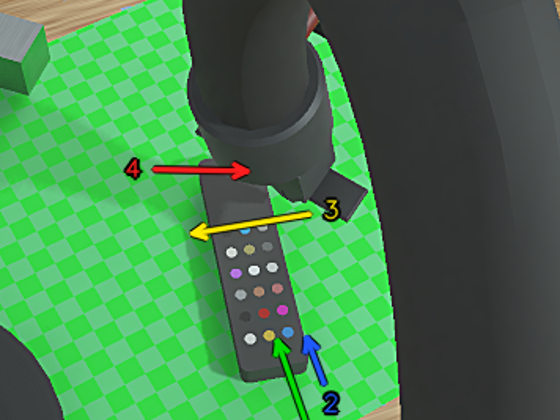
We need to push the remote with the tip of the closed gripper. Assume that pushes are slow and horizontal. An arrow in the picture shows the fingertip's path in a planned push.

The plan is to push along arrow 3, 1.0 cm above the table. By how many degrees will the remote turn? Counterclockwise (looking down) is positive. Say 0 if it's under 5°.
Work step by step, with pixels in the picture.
The push goes from (309, 214) to (192, 233).
In the picture, it goes mostly left.
The center of mass is at (250, 261).
The push's line passes above the center of mass.
Pushing left, above the center of mass, turns it counterclockwise.
Answer: 40
